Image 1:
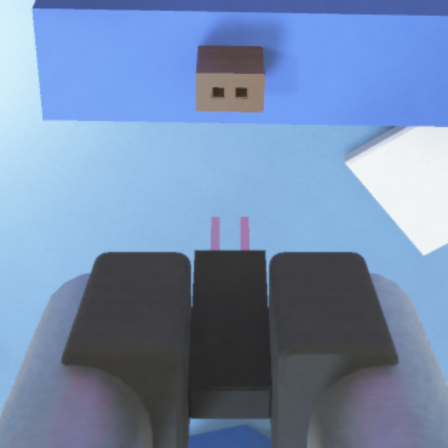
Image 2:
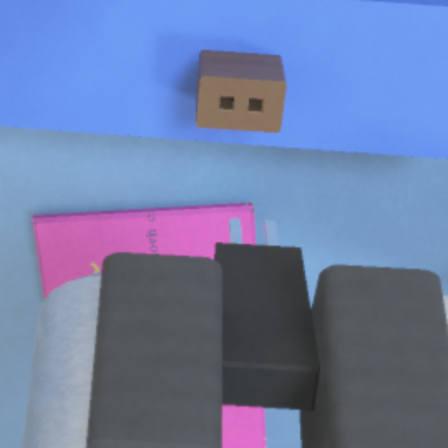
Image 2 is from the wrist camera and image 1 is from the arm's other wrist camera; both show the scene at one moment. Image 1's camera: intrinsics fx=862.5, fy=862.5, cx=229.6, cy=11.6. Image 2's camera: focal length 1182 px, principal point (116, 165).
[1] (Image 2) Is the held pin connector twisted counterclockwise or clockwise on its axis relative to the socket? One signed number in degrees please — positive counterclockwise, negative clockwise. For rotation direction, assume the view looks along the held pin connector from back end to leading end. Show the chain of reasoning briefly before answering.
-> Across its leading end, its midline runs from (229, 222) to (275, 225)
Matched to the socket, that would run from (229, 222) to (274, 225)
So it's rolled about 1° counterclockwise
Answer: 1
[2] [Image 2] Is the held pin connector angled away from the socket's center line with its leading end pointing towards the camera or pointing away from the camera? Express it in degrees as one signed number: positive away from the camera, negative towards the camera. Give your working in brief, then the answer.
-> If it were straight, the held pin connector would be seen about 31° from end-on
It's seen about 31° from end-on
Its back end leans 31 - 31 = 0°
Answer: 0
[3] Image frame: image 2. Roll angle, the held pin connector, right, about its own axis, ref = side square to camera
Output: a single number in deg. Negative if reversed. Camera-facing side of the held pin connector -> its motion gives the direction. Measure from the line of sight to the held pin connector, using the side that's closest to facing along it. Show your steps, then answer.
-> Across its leading end, its midline runs from (229, 222) to (275, 225)
Square to the camera, that would run from (229, 225) to (275, 221)
So it's rolled about 10° right
Answer: 10
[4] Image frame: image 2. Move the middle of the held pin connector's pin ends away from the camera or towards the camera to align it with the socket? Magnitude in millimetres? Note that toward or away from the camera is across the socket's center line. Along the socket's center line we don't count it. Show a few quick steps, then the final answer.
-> Image 2: leading end at (252, 223), socket at (241, 104)
Image 1: leading end at (230, 220), socket at (230, 93)
Let g be the gap along the axis, d the offset away from image 2's camera, and s the offset to the right in image 2
s ≈ 0.0 mm
In image 2 it looks 11.9 mm out along the axis: 0.43 g + 0.9 d = 11.9
In image 1 it looks 15.4 mm out along the axis: 0.55 g - 0.83 d + 0.14 s = 15.4
Solving: g = 27.9 mm, d = -0.1 mm
Answer: Away, 0.1 mm
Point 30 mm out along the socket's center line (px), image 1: (230, 230)
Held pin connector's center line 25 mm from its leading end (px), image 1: (230, 396)
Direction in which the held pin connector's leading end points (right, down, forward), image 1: [0.00, -0.47, 0.89]
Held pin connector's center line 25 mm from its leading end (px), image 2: (267, 381)
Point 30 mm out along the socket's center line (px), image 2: (253, 233)
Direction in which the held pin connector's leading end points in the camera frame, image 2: [0.05, -0.47, 0.88]
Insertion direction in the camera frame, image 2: [0.05, -0.47, 0.88]
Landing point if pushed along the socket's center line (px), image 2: (241, 104)
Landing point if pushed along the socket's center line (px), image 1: (230, 93)
